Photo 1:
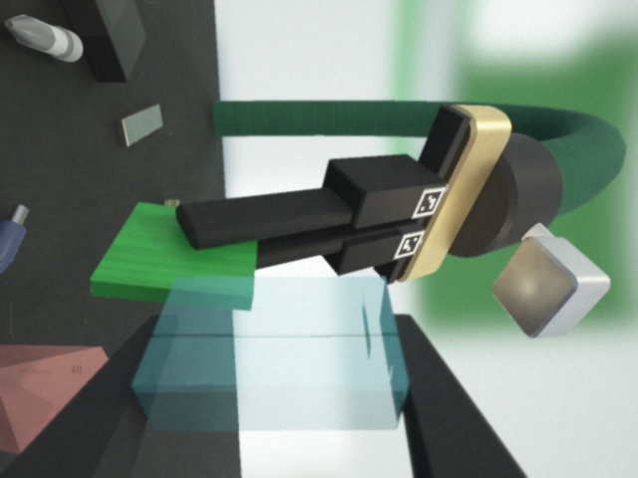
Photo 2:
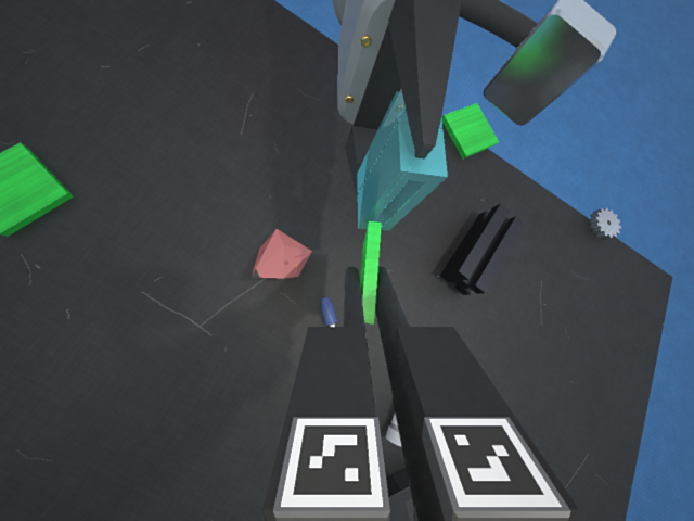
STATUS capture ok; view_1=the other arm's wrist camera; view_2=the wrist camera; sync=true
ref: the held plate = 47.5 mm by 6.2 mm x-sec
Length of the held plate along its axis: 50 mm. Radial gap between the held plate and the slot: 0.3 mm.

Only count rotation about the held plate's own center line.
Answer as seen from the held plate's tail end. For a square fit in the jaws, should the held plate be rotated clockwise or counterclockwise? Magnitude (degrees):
0°
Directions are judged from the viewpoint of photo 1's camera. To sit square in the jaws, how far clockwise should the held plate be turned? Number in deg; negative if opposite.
0
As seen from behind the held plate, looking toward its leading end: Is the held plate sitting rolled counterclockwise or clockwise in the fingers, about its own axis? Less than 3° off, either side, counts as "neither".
neither
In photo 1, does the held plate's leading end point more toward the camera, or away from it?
Toward
